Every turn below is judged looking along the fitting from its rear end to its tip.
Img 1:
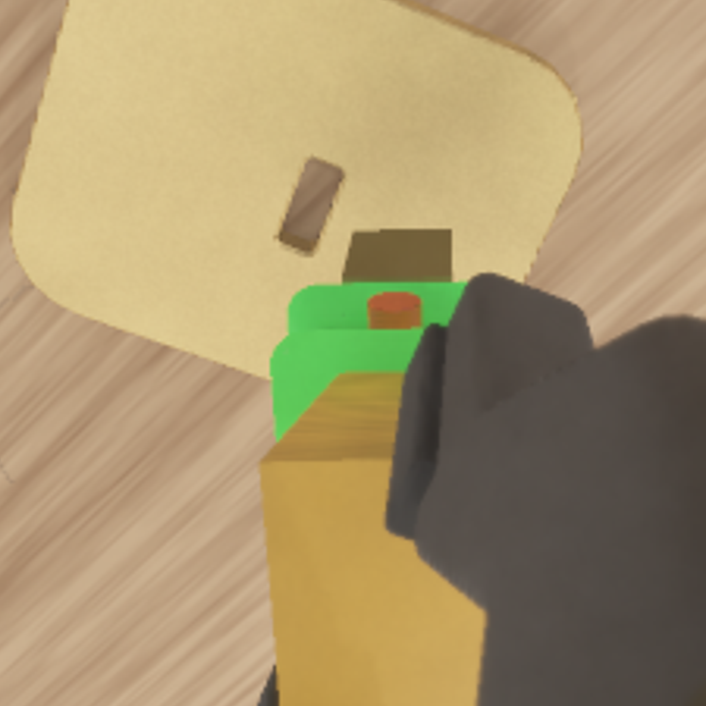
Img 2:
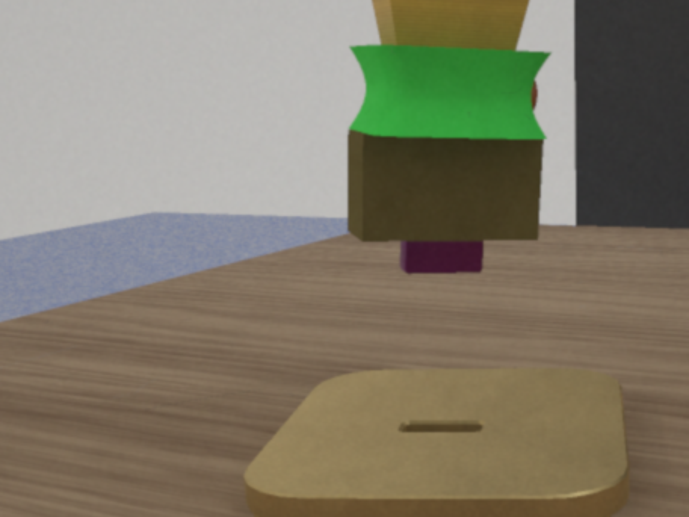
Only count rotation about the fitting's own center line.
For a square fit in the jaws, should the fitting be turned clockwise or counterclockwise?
clockwise
